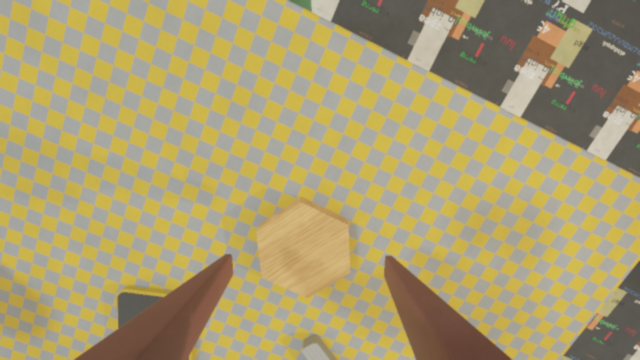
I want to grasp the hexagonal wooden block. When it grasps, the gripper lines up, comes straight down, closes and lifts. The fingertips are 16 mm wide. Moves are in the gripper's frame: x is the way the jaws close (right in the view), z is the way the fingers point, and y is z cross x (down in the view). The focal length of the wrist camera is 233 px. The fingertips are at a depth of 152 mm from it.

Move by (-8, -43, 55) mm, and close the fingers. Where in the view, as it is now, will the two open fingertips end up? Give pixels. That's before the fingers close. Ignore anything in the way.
(243, 182) and (360, 182)

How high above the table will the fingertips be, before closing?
6 mm

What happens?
The fingers miss it, and close on air.

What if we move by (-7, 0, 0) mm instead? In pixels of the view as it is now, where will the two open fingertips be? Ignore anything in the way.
(221, 263) and (372, 265)

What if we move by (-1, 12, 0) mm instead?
(232, 280) and (382, 281)

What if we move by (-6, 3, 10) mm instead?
(229, 259) and (371, 260)

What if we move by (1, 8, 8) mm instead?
(238, 268) and (381, 269)

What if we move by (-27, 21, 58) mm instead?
(228, 249) and (336, 250)

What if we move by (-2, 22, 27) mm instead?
(244, 270) and (370, 271)

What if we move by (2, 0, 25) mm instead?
(247, 245) and (378, 246)

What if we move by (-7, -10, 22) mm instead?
(233, 234) and (367, 235)
